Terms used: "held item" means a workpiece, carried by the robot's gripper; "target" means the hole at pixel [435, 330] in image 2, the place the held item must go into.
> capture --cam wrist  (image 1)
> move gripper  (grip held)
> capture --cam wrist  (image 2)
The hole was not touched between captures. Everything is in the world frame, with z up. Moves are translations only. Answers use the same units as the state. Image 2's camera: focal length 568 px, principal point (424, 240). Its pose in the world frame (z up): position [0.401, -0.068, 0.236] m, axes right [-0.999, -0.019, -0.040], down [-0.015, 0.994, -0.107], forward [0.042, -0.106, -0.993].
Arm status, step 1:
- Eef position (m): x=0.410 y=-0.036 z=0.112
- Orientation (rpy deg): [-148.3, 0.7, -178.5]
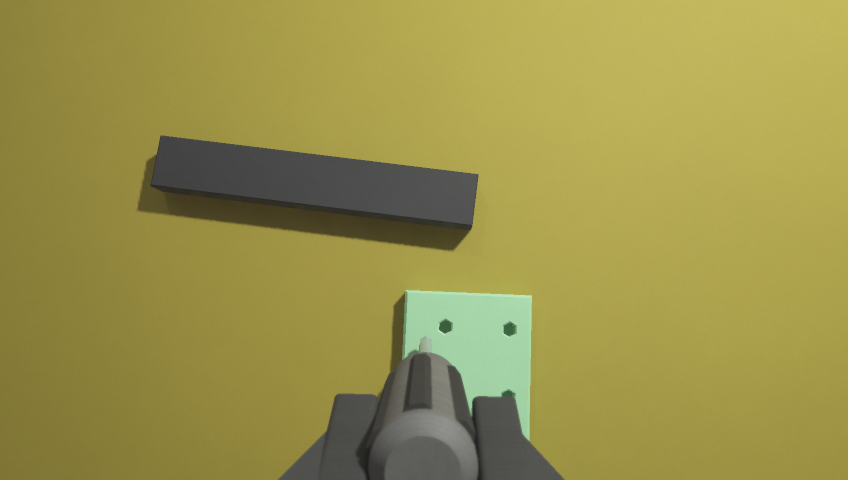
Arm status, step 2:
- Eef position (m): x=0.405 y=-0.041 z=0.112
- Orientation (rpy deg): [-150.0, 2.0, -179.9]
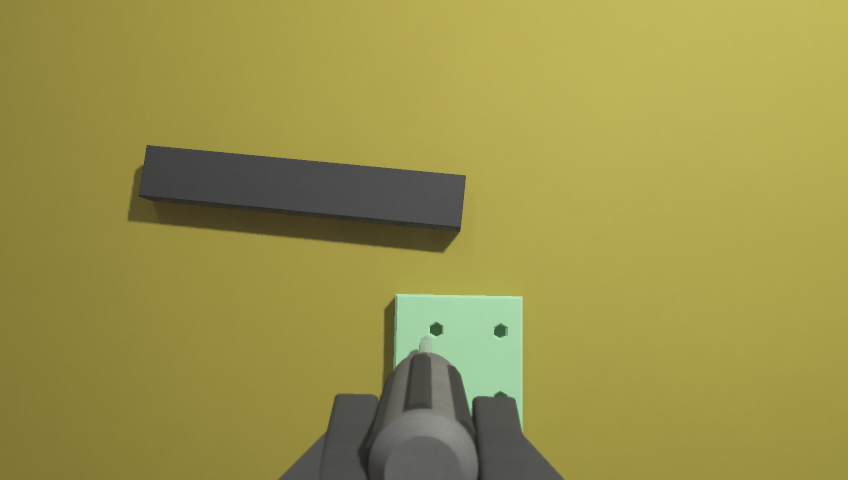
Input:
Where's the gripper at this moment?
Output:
x=0.405 y=-0.041 z=0.112

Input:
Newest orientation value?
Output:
[-150.0, 2.0, -179.9]

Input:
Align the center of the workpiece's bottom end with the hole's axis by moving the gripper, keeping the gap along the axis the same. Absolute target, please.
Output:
x=0.401 y=-0.045 z=0.112
